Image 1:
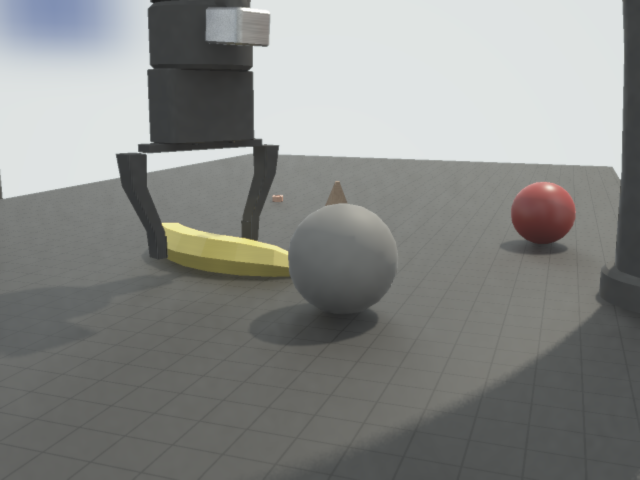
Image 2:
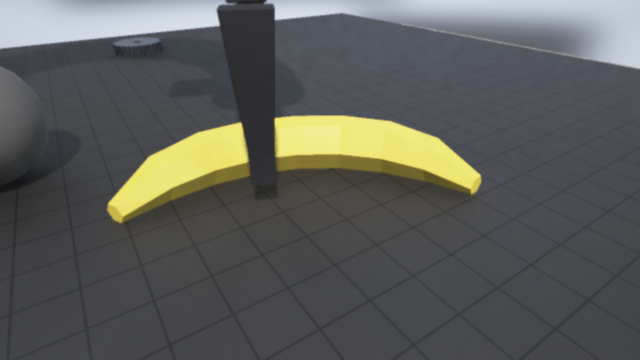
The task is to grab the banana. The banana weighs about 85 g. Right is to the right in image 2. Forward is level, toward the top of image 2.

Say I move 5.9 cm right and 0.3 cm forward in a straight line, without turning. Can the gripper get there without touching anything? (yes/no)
yes
